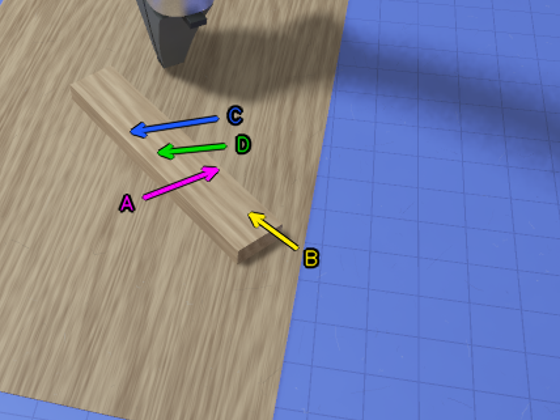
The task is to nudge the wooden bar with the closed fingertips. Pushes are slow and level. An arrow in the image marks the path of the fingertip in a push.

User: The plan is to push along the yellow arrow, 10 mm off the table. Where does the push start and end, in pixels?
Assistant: From (296, 247) to (251, 214)

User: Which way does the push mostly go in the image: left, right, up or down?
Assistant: left

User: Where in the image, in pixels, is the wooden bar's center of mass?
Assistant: (168, 156)

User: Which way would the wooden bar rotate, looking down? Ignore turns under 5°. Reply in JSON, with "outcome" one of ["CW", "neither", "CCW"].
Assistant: {"outcome": "neither"}
